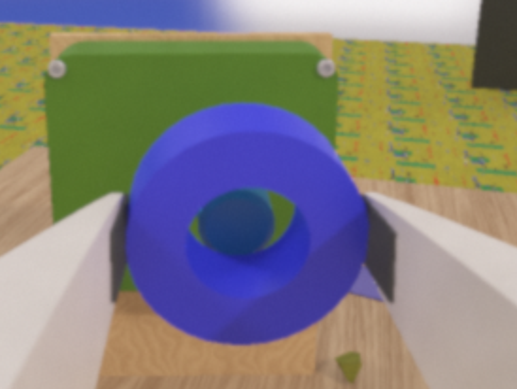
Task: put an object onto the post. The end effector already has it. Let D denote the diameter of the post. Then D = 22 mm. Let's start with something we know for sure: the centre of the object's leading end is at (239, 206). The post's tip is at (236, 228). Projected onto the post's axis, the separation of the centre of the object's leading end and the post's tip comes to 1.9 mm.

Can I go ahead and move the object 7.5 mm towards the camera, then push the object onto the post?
No. That move goes the wrong way. Tilt the object's tail end 3° towards the camera, pivoting on its leading end. Shift the object 7.5 mm away from the camera. Then slide it straight on.
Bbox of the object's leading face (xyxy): [130, 103, 347, 298]
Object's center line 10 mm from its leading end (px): (243, 224)
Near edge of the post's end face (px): (232, 199)
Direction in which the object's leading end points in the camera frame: [-0.05, -0.31, 0.95]
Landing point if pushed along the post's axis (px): (238, 203)
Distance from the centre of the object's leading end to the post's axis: 7.7 mm
